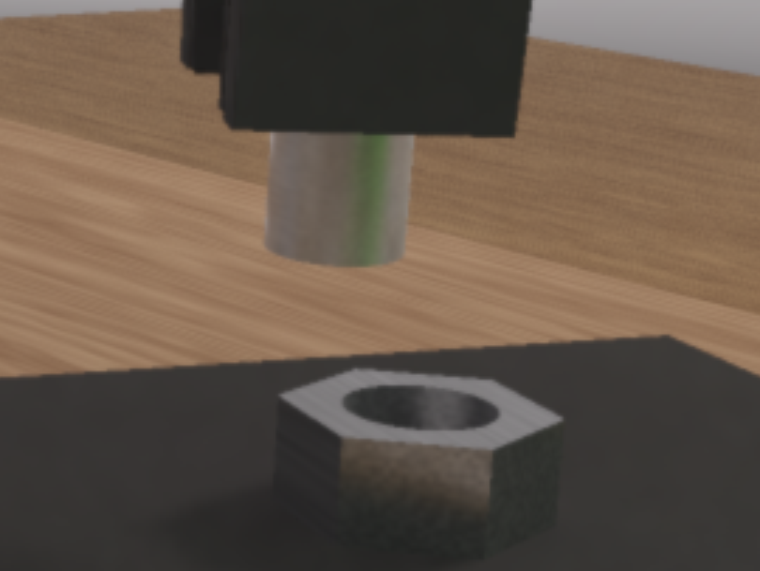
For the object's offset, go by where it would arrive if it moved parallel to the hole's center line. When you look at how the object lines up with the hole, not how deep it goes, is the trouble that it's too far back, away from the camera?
No
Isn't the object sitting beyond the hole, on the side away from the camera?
No
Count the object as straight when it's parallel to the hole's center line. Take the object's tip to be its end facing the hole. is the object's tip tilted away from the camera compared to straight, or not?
yes
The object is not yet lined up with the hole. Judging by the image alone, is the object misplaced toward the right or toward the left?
Toward the left
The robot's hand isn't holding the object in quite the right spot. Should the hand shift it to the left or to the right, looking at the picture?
It should shift it to the right.
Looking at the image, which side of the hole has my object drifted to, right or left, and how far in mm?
Left, 8.2 mm
